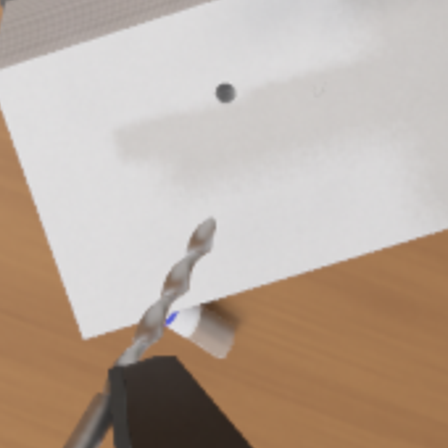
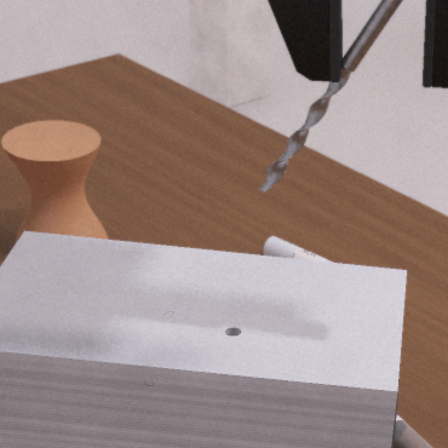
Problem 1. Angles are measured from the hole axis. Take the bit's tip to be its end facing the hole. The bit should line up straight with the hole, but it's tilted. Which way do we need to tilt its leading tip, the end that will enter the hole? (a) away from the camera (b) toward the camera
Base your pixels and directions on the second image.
b
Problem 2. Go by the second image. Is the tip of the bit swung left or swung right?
It's swung left.
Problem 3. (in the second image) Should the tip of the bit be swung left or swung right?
It should be swung right.
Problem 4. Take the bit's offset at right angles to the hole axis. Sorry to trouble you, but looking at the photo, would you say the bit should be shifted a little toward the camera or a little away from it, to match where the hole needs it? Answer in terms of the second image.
away
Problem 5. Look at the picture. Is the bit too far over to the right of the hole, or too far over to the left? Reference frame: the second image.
right
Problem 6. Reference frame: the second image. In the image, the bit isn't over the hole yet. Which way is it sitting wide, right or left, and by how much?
Right, 5.8 mm
